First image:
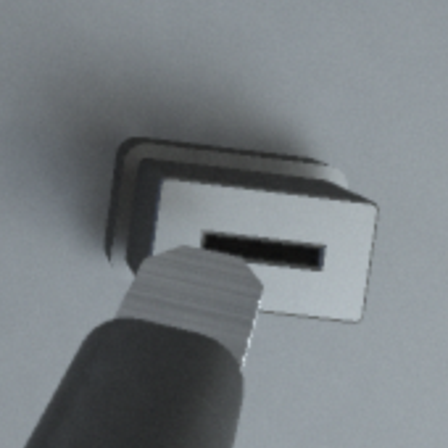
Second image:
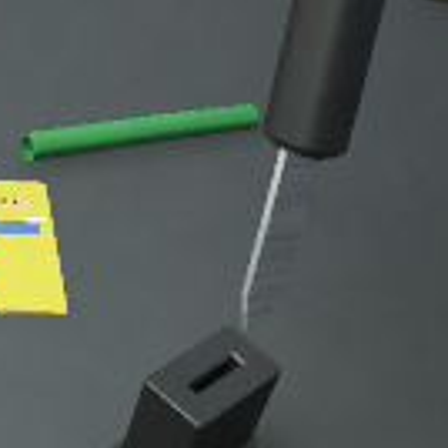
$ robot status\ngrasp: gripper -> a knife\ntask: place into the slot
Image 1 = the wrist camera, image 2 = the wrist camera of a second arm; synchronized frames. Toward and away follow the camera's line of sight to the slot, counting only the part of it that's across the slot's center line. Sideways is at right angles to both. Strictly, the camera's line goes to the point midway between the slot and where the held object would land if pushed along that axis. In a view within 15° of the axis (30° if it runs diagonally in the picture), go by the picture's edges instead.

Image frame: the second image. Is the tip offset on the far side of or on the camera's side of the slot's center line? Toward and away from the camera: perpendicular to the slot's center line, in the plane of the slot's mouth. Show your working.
The second image: tip at (253, 326), slot at (216, 373)
The first image: tip at (212, 254), slot at (262, 251)
Let g be the gap along the axis, d the offset away from the second image's camera, and s the offset to the right in the second image
s ≈ 3.4 mm
In the second image it looks 11.3 mm out along the axis: 0.74 g + 0.67 d - 0.01 s = 11.3
In the first image it looks 4.0 mm across the axis (down is positive): 0.83 d - 0.55 s = 4.0
Solving: g = 8.9 mm, d = 7.1 mm
Answer: Far side
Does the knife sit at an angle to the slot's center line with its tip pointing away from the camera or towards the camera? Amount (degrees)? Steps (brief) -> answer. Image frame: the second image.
If it were straight, the knife would be seen about 51° from end-on
It's seen about 70° from end-on
Its rear end leans 70 - 51 = 19° away from the camera, so its tip points towards the camera
Answer: Towards, 19°
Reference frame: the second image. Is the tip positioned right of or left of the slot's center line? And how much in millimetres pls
Right, 3.4 mm
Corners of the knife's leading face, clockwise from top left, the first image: (183, 244), (242, 257), (241, 263), (182, 250)
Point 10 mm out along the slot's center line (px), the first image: (279, 265)
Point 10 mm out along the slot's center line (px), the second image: (230, 337)
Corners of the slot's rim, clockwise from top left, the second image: (188, 384), (233, 354), (242, 361), (197, 392)
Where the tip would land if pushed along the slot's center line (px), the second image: (240, 357)
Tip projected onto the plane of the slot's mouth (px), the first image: (200, 241)
